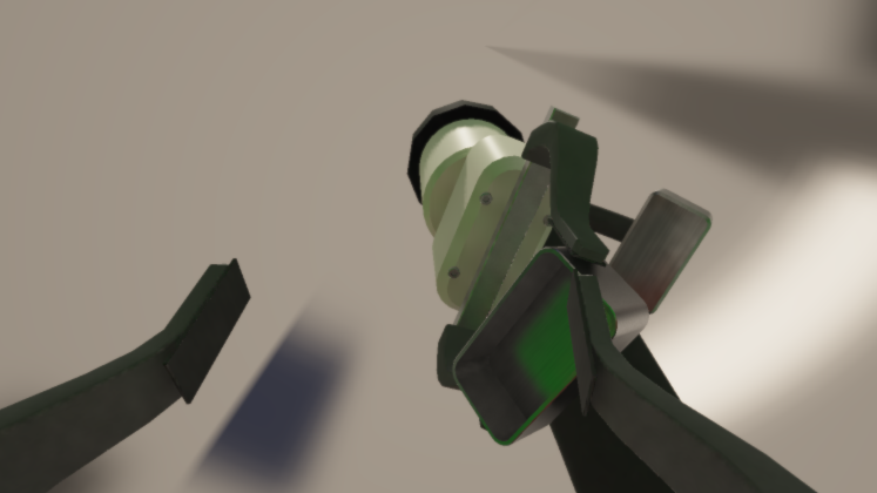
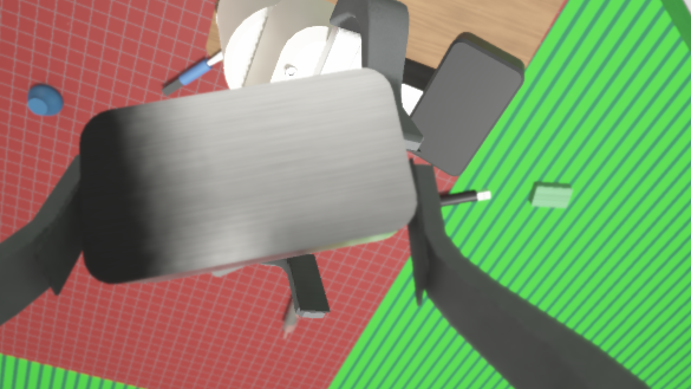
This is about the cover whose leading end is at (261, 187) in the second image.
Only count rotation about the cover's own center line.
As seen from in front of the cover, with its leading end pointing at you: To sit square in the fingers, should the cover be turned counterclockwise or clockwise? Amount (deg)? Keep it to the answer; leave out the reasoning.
counterclockwise, 12 deg
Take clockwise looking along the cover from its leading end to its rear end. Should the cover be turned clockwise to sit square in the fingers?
no
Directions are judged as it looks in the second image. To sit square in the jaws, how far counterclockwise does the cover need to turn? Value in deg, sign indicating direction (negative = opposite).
-12
